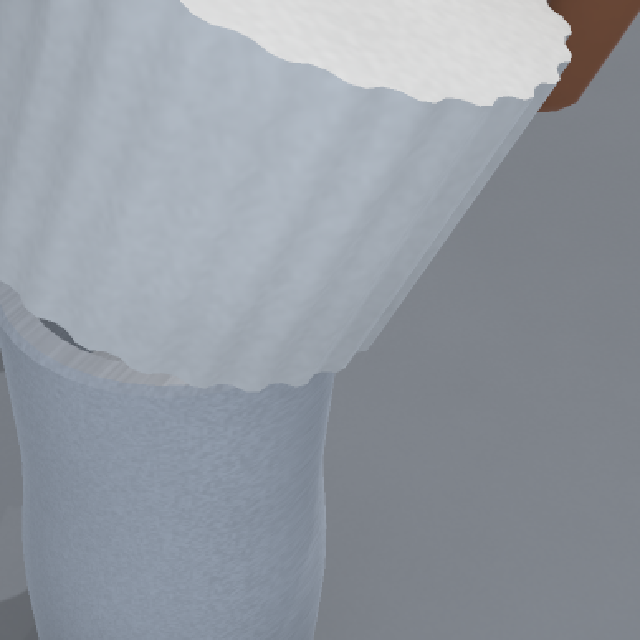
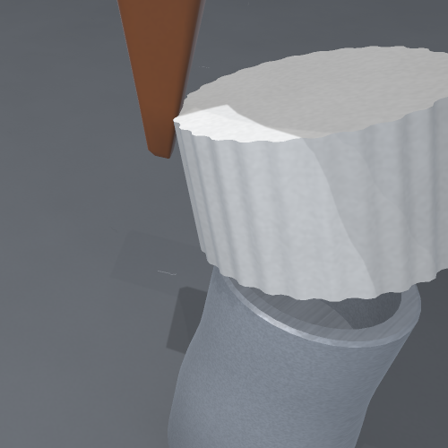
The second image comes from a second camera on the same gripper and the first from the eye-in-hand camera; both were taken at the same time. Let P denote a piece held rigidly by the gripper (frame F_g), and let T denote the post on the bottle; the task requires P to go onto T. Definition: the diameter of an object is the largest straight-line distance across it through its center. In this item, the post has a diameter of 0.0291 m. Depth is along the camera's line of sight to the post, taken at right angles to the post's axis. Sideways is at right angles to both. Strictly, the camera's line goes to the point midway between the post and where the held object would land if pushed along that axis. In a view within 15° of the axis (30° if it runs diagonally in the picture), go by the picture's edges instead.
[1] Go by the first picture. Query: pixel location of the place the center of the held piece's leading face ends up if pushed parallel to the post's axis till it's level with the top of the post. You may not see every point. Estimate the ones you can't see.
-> (184, 281)
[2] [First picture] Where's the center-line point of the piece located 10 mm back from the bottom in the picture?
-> (229, 96)
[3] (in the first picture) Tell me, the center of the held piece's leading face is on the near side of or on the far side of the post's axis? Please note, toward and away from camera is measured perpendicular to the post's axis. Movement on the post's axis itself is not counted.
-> near side
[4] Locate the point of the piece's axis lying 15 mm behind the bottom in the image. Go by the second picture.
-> (307, 140)
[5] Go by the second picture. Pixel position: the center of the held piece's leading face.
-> (317, 228)
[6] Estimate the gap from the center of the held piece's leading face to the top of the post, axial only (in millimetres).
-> 6.9
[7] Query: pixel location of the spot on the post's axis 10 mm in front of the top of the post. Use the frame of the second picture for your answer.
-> (332, 221)
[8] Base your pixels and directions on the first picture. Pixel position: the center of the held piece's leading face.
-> (183, 207)
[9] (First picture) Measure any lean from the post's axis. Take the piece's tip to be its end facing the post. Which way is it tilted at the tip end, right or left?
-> left
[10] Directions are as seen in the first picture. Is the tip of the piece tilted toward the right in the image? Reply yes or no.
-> no
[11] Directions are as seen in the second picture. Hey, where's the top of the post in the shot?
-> (313, 268)
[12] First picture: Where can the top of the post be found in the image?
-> (169, 268)
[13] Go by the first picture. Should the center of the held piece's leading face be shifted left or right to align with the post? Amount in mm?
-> 1.1 mm left
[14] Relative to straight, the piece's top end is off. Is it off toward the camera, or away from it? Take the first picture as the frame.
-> toward
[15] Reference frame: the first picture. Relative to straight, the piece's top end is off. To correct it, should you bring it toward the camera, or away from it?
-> away
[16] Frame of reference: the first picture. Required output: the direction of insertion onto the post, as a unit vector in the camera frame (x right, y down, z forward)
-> [-0.03, 0.69, 0.72]
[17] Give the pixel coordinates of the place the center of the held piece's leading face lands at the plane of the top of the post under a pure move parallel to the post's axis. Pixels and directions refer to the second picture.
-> (305, 259)
